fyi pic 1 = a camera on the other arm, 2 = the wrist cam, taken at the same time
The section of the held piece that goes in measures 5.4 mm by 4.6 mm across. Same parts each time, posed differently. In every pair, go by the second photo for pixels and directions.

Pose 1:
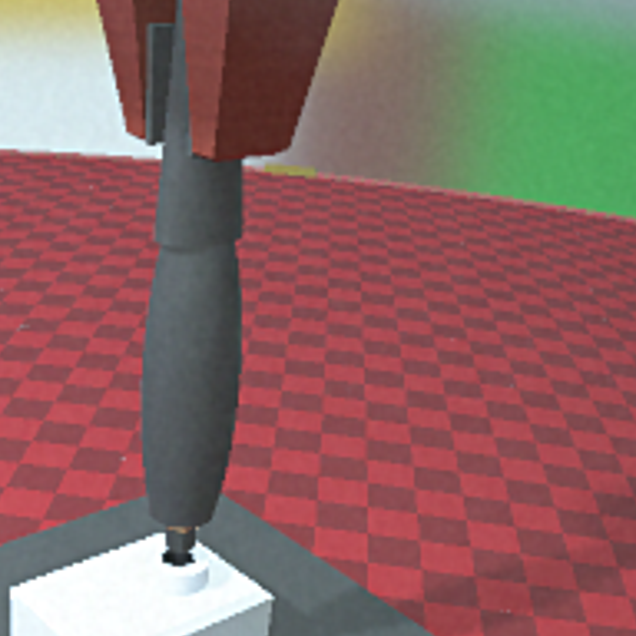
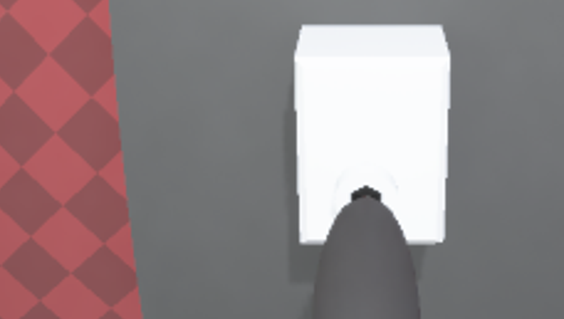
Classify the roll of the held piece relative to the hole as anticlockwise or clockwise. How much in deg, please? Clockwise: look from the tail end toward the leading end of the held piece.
0°
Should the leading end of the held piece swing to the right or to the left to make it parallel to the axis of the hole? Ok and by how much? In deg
0°
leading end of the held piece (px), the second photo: [365, 208]

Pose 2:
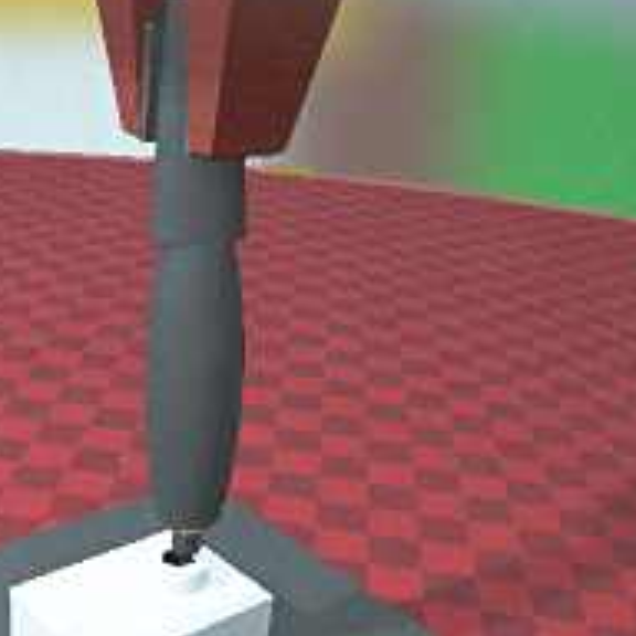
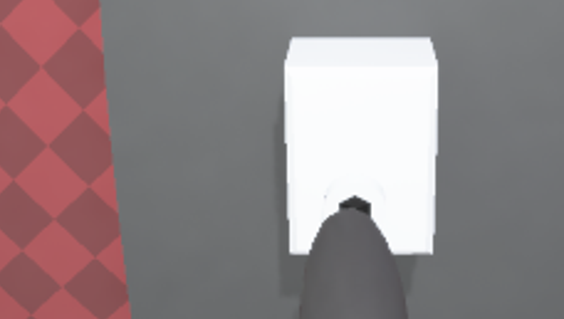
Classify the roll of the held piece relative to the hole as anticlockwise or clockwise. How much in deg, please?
clockwise, 22°
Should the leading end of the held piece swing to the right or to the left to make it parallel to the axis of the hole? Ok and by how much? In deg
right, 2°
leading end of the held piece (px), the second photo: [347, 220]

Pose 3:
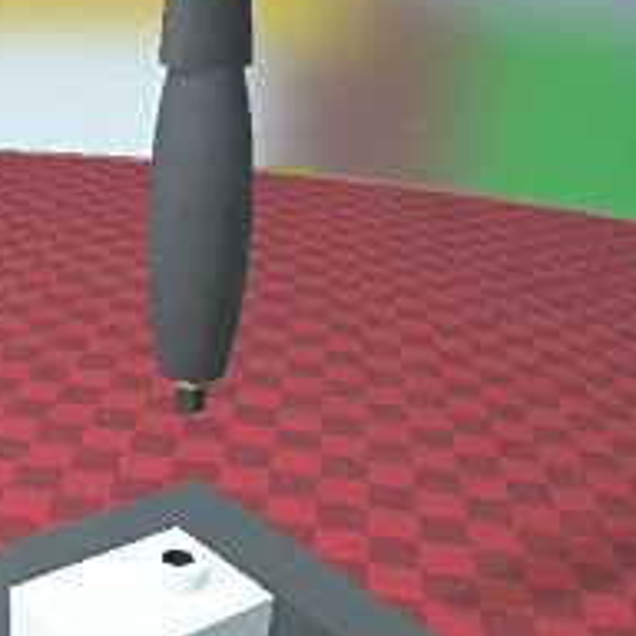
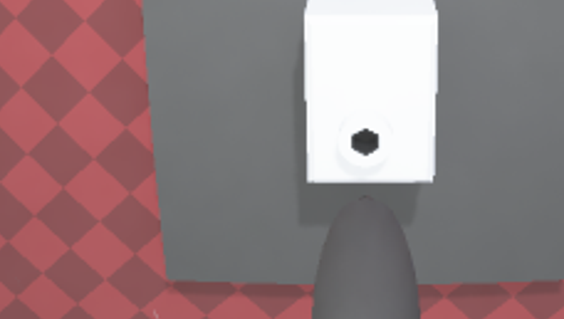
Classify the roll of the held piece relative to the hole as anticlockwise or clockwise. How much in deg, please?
0°
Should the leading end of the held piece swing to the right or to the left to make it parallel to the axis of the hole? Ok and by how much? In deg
0°
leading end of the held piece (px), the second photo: [365, 208]
